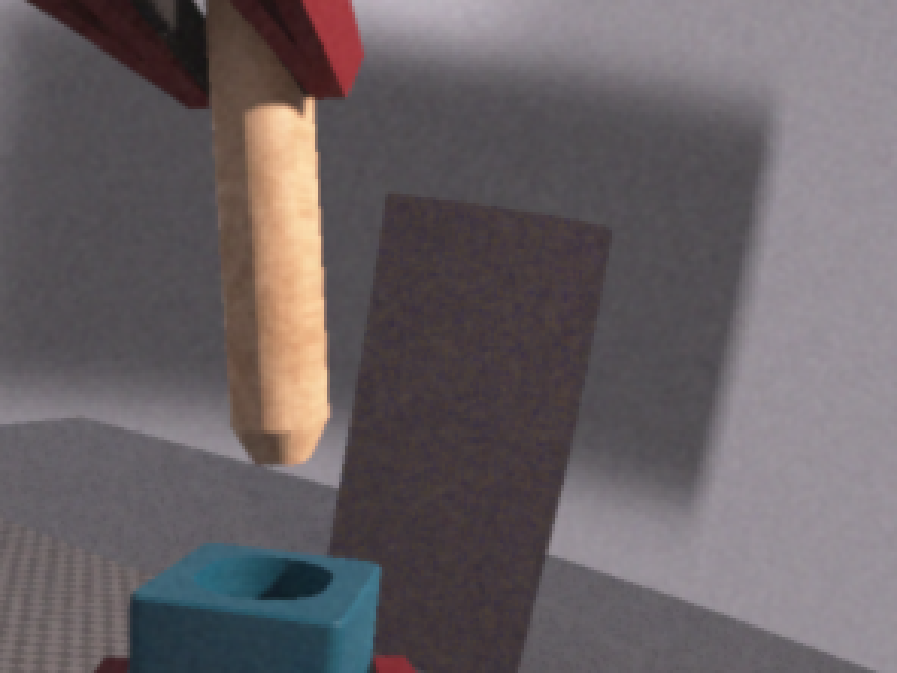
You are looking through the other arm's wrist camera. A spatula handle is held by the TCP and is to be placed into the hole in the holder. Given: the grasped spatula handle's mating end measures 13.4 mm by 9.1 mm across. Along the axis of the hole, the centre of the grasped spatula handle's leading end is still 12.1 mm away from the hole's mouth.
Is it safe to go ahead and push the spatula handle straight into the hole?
Not yet. Swing the spatula handle's tail end 7 deg to the right and 2 deg away from the viewer, pivoting on its leading end. Roll it 3 deg anticlockwise, as seen from its tail end. Shift the spatula handle 4.1 mm toward the viewer. Then slide it straight in.

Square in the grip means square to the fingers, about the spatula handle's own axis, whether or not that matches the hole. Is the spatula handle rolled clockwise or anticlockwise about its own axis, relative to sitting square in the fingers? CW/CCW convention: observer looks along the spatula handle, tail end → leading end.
anticlockwise
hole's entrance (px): (265, 576)
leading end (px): (282, 458)
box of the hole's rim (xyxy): [194, 556, 334, 600]
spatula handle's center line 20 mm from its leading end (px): (272, 272)
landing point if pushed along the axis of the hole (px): (274, 567)
